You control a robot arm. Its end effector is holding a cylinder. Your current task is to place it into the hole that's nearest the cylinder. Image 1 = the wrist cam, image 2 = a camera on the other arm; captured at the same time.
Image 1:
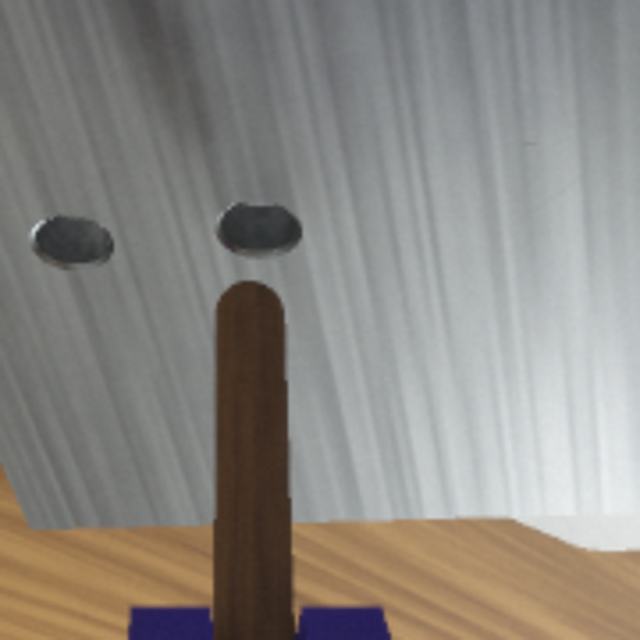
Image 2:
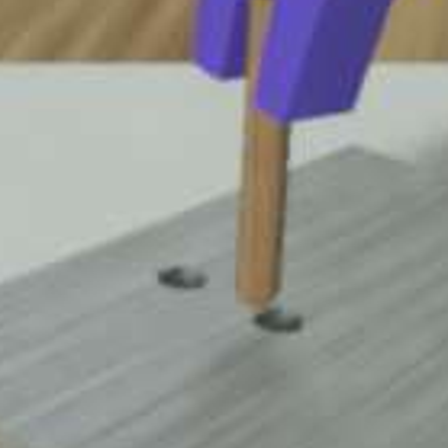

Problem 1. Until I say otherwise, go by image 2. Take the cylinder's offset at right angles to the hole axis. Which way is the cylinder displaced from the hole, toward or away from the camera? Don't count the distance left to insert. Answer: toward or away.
toward

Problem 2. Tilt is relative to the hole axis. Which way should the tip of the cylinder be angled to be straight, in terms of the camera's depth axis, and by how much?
Toward the camera, 6°

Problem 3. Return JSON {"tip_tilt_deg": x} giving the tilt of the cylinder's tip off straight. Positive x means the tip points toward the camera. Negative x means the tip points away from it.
{"tip_tilt_deg": -6}

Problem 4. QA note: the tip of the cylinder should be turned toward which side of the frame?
Left
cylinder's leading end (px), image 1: [249, 286]
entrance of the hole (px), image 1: [258, 230]
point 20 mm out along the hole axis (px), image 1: [254, 439]
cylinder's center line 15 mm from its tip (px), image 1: [251, 455]
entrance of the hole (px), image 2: [278, 319]
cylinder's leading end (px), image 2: [256, 304]
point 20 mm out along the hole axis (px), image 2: [296, 176]
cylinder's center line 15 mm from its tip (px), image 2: [263, 199]
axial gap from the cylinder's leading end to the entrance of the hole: 2.9 mm
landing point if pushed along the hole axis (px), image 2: [254, 324]
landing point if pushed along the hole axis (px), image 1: [250, 258]

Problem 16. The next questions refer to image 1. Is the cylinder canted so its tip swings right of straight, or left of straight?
Left

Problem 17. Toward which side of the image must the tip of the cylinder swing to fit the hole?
Right
